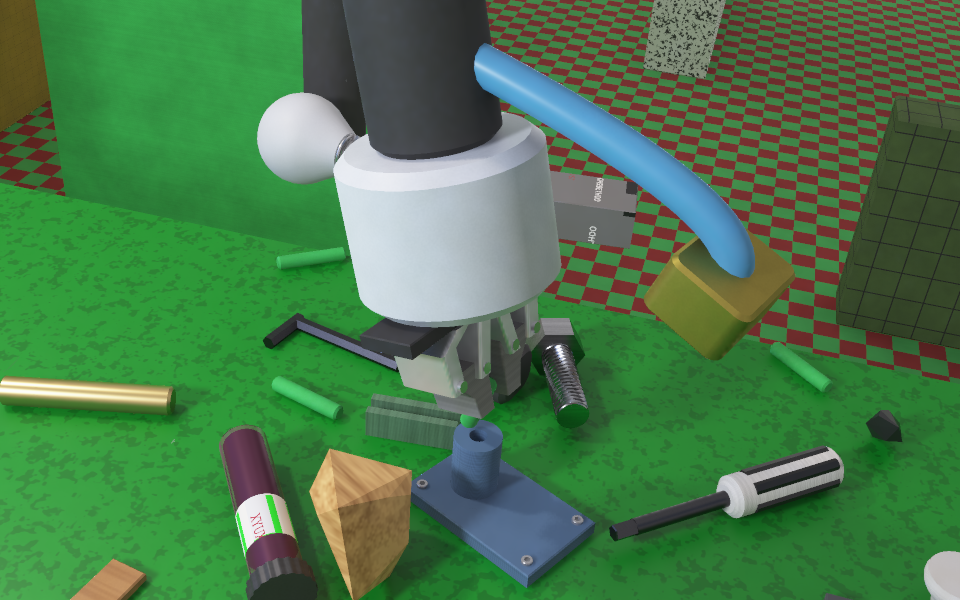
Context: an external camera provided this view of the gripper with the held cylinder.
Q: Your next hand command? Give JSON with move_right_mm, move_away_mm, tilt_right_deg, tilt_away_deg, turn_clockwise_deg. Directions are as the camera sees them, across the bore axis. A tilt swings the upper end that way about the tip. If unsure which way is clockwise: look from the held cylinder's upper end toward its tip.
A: {"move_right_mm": 4.7, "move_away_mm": -4.3, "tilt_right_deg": -10, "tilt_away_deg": 27, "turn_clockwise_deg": 0}
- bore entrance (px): [478, 435]
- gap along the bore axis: 4 mm
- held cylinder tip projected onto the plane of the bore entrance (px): [467, 427]
